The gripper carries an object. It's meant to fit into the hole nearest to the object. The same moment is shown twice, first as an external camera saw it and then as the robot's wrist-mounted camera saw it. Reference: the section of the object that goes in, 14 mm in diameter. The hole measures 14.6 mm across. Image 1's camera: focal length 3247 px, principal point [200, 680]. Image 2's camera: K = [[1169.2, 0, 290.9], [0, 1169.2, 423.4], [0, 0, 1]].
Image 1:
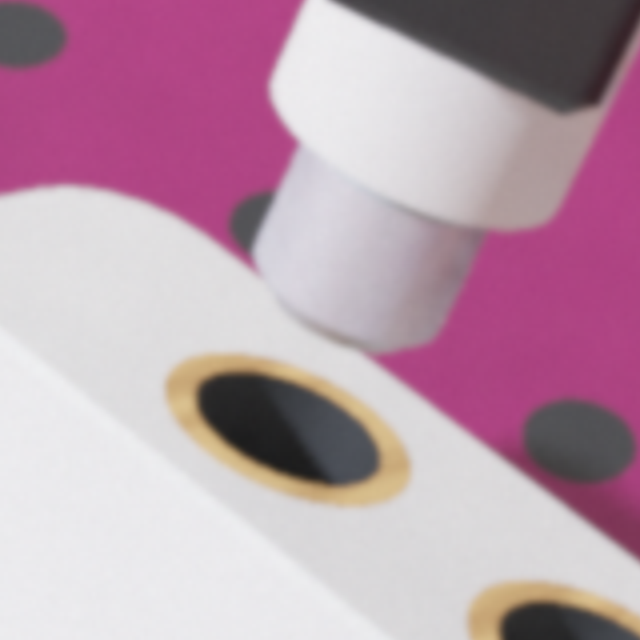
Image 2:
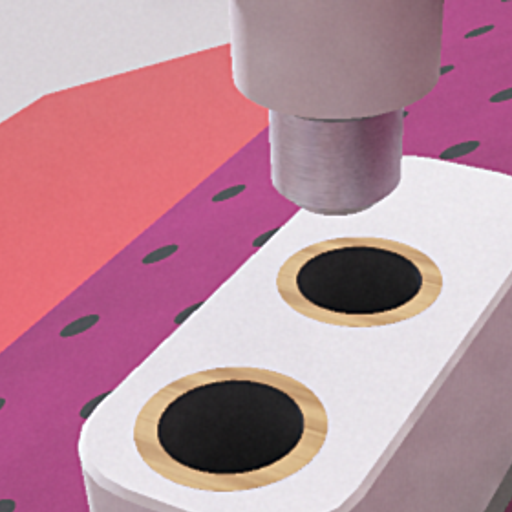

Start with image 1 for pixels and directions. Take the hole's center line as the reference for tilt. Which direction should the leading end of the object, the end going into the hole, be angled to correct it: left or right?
right
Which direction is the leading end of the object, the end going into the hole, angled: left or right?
left
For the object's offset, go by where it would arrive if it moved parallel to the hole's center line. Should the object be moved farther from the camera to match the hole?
Yes
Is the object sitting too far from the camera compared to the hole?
No
